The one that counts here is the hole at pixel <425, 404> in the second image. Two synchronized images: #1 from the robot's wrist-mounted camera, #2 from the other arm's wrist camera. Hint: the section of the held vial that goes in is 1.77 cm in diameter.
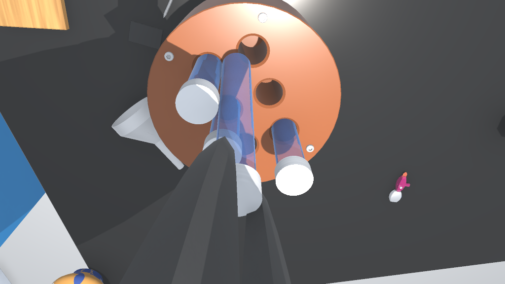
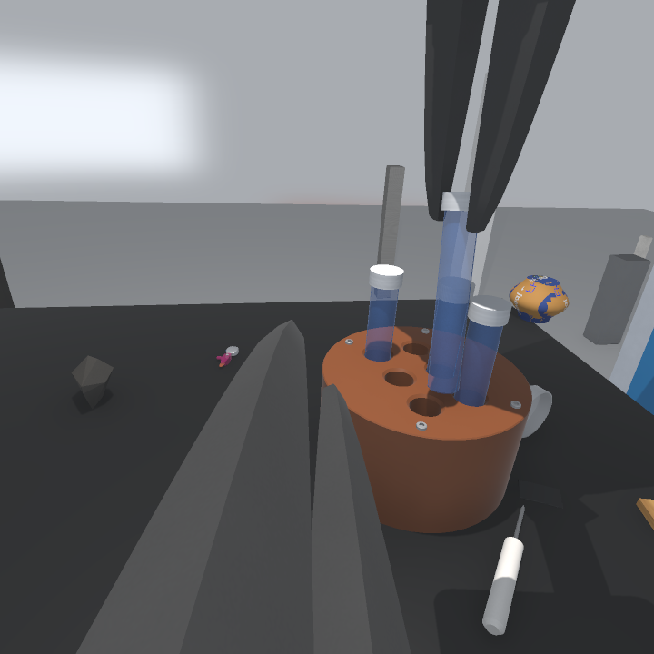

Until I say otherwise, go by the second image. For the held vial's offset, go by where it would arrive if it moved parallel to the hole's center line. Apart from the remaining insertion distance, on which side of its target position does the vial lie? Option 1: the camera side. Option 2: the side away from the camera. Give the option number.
2

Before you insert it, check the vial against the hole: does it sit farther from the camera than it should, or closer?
Farther

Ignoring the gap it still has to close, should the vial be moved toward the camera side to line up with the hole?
Yes

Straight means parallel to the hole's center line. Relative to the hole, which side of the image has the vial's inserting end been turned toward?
Right

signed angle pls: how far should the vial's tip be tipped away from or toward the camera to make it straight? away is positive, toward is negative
+10°

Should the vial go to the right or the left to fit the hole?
It should go to the left.

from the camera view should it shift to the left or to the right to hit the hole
to the left
